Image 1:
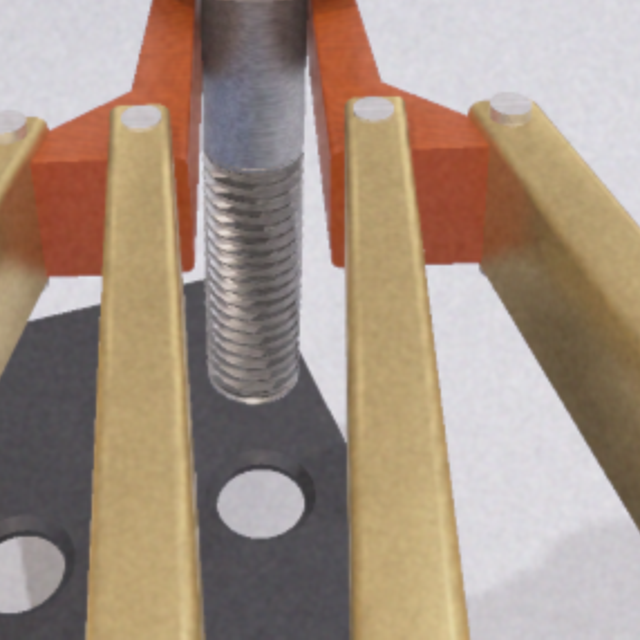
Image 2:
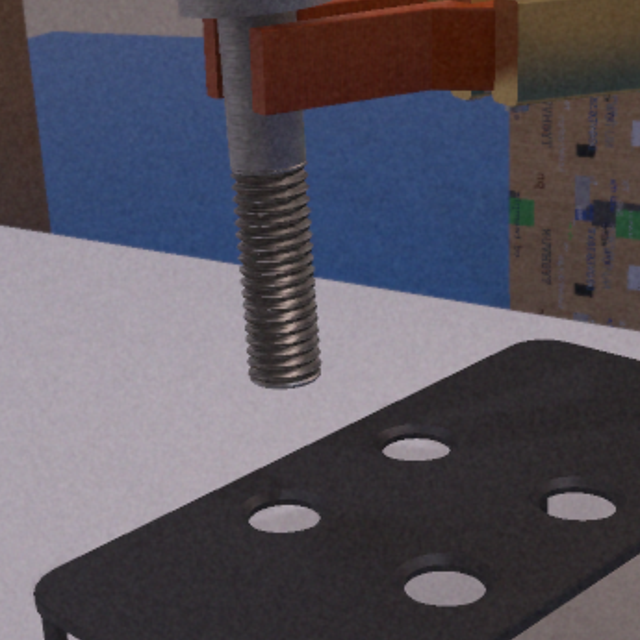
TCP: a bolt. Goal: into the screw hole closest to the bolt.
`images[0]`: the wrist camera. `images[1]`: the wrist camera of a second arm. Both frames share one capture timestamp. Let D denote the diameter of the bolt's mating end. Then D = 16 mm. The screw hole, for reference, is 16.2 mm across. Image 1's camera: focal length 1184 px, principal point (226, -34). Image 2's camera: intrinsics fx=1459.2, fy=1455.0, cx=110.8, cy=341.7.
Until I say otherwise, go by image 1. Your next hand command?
Swing the bolt's back end 2° left, pivoting on its tip. Shift the bolt 2 mm away from the camera. Then push it straight in.
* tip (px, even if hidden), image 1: (253, 372)
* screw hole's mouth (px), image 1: (260, 494)
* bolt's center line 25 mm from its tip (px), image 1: (253, 254)
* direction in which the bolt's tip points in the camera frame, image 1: [0.01, 0.90, 0.43]
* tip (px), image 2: (285, 376)
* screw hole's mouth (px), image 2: (283, 510)
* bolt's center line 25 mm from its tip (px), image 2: (276, 265)
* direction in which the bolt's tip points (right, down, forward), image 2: [0.11, 0.94, 0.33]
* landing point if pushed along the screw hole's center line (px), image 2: (293, 508)
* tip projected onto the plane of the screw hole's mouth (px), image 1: (259, 504)
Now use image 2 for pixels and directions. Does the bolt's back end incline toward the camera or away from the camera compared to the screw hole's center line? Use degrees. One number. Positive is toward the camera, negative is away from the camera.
-2
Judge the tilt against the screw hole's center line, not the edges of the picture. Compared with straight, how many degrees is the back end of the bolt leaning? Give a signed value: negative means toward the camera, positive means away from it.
+2°
